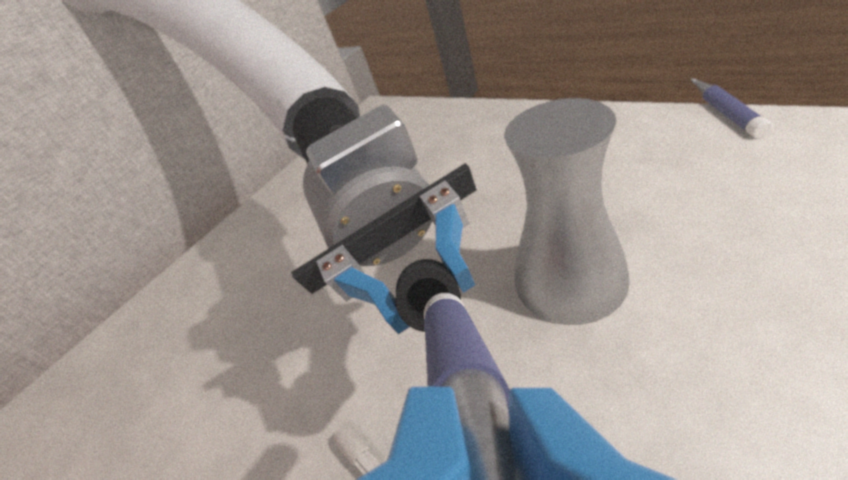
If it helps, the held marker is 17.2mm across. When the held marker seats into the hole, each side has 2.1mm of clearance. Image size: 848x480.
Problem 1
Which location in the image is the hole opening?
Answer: [428, 299]

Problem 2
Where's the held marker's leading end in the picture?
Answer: [444, 313]

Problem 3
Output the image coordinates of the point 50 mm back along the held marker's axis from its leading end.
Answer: [455, 350]

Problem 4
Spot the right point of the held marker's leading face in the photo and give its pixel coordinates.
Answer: [462, 313]

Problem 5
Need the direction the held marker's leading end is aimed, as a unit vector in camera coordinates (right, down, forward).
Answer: [-0.01, -0.03, 1.00]

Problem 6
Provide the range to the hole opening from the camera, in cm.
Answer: 19.8 cm

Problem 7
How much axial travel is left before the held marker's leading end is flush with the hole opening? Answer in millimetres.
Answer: Can't tell exactly from nearly end-on: about 16 to 36 mm. A look from the side would help.

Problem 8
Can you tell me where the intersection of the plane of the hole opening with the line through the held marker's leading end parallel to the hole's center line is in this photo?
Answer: [441, 301]

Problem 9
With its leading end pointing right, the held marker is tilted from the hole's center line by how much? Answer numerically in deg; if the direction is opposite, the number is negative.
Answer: 0

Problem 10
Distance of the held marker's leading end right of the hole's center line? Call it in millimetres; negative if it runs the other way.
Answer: 6

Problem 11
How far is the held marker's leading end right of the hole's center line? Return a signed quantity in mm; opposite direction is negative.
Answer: 6

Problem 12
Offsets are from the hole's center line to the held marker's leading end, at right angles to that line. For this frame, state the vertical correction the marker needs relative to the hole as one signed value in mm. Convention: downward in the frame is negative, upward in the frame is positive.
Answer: +1 mm

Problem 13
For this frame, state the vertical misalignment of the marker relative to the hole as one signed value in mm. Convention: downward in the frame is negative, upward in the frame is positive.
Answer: -1 mm

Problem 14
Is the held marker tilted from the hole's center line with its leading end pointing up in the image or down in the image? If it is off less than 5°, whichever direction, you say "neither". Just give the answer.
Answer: neither
